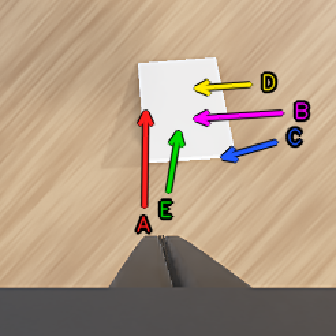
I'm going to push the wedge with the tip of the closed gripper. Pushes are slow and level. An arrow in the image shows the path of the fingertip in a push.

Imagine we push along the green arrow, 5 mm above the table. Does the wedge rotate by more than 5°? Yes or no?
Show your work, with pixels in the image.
The push goes from [168, 191] to [178, 133].
In the image, it goes mostly up.
The center of mass is at [182, 118].
The push's line passes through the center of mass.
Pushing up, through the center of mass, slides it with almost no turn.
Answer: No
